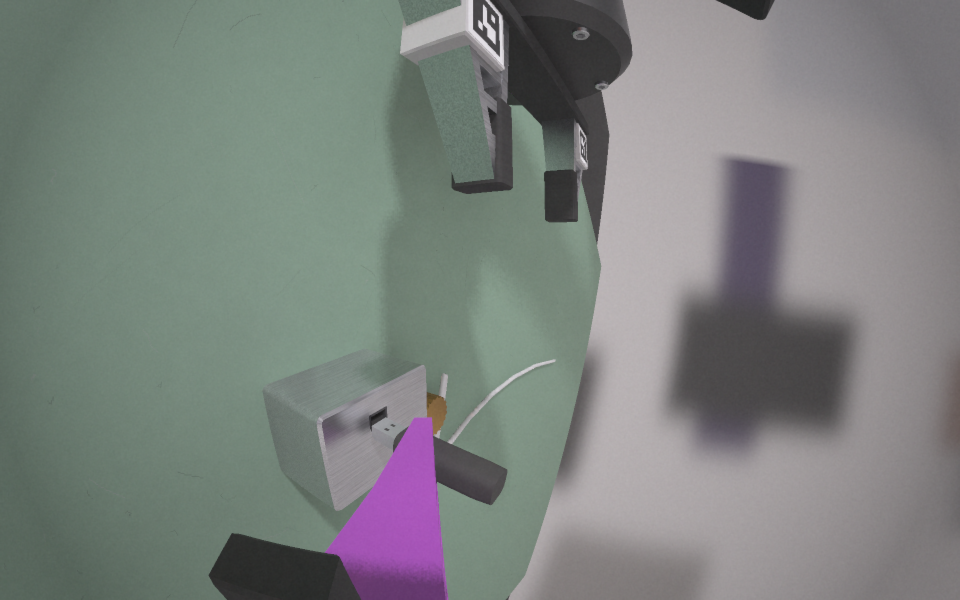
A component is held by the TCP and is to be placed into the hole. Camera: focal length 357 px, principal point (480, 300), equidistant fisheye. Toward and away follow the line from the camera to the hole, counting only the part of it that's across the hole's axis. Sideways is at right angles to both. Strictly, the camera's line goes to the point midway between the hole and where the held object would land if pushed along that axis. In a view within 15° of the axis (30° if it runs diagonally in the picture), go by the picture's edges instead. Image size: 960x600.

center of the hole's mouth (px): (378, 421)
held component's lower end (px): (378, 429)
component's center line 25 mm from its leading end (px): (432, 457)
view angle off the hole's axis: 53°
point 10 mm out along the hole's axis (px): (398, 429)
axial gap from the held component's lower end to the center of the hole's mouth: 3.5 mm
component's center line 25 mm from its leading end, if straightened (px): (432, 451)
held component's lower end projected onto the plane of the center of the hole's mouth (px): (371, 426)
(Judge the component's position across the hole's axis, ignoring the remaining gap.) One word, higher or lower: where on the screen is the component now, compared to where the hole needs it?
lower
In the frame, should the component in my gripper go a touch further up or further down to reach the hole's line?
up
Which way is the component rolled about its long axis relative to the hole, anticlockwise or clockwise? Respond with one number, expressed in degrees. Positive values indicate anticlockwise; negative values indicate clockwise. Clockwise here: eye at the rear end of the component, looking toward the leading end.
+1
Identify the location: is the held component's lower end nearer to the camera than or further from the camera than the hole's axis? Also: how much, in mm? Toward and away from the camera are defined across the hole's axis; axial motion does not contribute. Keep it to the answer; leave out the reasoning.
2.9 mm nearer
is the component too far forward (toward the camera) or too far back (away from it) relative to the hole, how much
too far forward, 2.9 mm
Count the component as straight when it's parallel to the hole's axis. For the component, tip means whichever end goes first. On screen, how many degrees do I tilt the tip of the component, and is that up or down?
5°, down
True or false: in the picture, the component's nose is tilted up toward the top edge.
True
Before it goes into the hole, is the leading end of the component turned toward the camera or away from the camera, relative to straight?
toward
